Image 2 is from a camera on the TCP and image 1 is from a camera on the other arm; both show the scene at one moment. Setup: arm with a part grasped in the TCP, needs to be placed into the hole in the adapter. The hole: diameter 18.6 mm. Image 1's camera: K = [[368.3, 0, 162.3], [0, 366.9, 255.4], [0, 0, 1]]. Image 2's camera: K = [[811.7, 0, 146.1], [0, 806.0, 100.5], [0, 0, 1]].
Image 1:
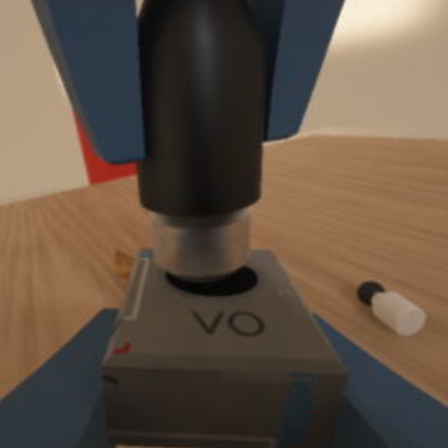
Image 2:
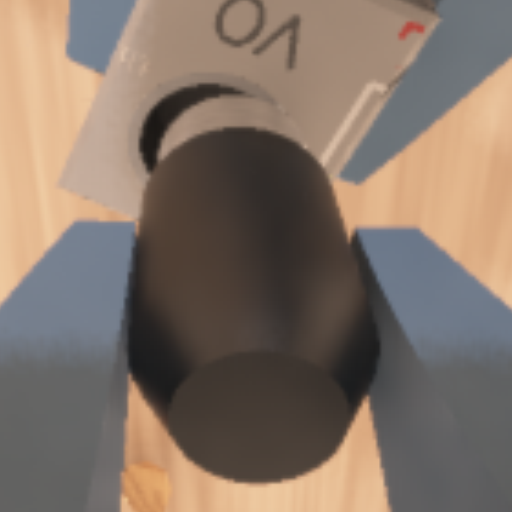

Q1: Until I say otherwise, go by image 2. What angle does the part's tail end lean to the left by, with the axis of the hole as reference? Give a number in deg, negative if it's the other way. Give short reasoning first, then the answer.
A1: Tip at x=231, y=152
30 mm back along its center line: x=247, y=308
If it were straight, that would be at x=213, y=315
The difference has a component of 31.9 px to the right
At about 11.09 px/mm, that's 31.9 / 11.09 = 2.9 mm
Its tail end leans asin(2.9 / 30) = 6° that way, so its tip points to the left
=> -6
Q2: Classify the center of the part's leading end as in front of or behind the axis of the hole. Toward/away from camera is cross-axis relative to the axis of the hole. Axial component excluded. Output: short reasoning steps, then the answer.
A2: Image 2: tip at x=231, y=152, hole at x=210, y=148
Image 1: tip at x=201, y=265, hole at x=210, y=275
Let g be the gap along the axis, d the offset away from image 2's camera, and s the offset to the right in image 2
s ≈ 2.7 mm
In image 2 it looks 0.1 mm out along the axis: 0.5 g + 0.86 d - 0.02 s = 0.1
In image 1 it looks 1.7 mm out along the axis: 0.91 g + 0.39 d - 0.17 s = 1.7
Solving: g = 3.1 mm, d = -1.6 mm
=> In front
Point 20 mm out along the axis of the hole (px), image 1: x=216, y=175
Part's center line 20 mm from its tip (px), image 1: x=197, y=161
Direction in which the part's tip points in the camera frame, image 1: [0.08, 0.89, 0.44]
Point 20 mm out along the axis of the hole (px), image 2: x=196, y=240
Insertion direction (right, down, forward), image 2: [0.15, -0.45, 0.88]
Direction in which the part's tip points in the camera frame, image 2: [0.05, -0.42, 0.91]
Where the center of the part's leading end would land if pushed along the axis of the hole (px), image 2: x=233, y=140
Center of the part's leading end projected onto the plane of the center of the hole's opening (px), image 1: x=201, y=280
